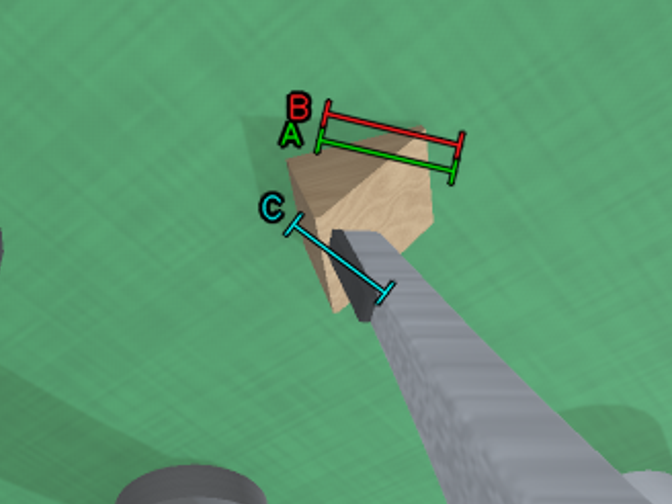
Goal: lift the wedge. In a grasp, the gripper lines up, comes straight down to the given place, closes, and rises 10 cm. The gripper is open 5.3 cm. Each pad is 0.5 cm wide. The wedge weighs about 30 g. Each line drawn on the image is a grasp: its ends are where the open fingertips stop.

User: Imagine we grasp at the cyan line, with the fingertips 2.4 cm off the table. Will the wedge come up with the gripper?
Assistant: No
